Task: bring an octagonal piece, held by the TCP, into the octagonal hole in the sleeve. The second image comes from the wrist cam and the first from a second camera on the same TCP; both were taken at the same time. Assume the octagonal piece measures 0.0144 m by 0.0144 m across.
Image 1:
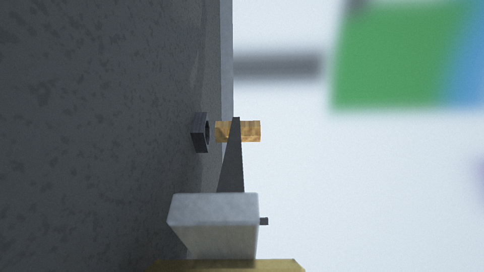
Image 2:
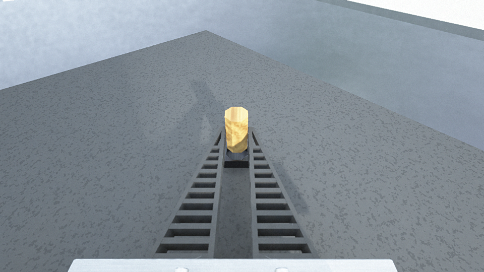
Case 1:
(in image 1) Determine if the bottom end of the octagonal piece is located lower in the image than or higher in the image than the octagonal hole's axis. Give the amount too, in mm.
higher, 0.3 mm
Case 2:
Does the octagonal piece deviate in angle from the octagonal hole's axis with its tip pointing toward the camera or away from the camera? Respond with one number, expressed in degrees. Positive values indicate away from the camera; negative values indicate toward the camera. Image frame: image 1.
0
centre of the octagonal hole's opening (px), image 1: (207, 132)
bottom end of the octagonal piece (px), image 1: (216, 131)
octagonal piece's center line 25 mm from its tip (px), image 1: (253, 131)
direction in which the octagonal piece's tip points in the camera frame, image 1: [-1.00, 0.02, 0.02]
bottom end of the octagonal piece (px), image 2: (237, 145)
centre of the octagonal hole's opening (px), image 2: (237, 150)
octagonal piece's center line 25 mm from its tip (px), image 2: (236, 119)
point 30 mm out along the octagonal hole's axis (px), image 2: (236, 120)
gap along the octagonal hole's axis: 5.9 mm
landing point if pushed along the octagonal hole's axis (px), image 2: (237, 150)
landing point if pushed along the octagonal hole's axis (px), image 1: (207, 132)
